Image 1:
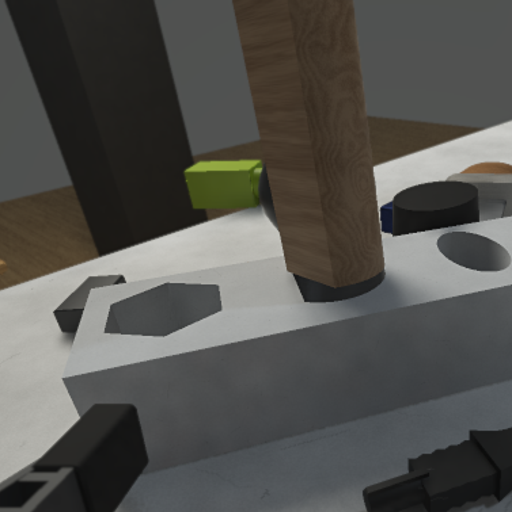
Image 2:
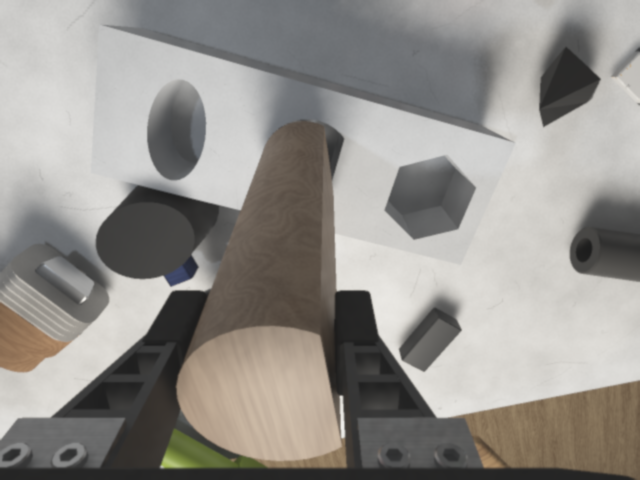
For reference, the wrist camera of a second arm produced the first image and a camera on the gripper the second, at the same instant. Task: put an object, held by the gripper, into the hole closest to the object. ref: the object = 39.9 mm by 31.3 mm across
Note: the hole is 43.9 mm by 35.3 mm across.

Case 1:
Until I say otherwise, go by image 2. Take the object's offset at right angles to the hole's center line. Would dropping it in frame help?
Yes
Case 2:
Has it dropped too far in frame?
No
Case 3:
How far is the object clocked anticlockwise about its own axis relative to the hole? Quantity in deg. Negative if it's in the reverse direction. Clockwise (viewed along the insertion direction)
23
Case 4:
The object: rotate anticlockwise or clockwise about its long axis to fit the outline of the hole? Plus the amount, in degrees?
23° clockwise
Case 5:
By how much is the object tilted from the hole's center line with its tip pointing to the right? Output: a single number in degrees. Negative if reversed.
1
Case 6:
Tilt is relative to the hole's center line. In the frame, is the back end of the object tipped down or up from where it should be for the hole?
down
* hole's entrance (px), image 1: [330, 276]
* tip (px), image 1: [334, 270]
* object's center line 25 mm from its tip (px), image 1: [323, 206]
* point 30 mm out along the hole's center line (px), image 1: [320, 202]
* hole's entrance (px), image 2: [307, 166]
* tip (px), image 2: [304, 163]
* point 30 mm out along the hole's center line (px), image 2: [305, 185]
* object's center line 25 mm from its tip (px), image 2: [302, 185]
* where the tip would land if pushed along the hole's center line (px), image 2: [304, 162]
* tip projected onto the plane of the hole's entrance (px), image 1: [334, 277]
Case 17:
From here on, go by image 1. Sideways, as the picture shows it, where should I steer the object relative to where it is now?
Further left
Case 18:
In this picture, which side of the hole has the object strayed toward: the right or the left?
It has strayed toward the right.
